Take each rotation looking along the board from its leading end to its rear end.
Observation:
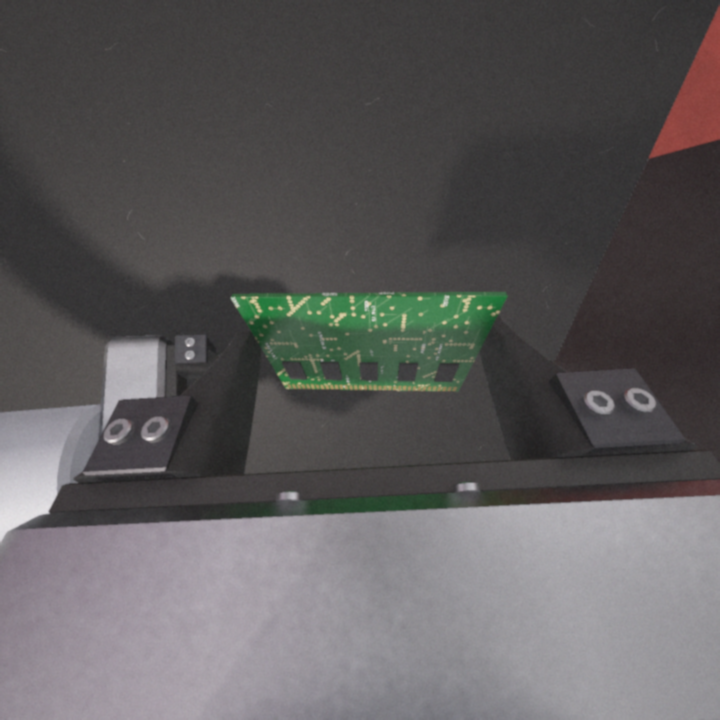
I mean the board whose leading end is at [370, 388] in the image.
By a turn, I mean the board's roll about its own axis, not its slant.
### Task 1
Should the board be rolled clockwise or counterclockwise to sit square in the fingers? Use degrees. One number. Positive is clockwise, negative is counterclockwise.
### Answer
5
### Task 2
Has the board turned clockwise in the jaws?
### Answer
No
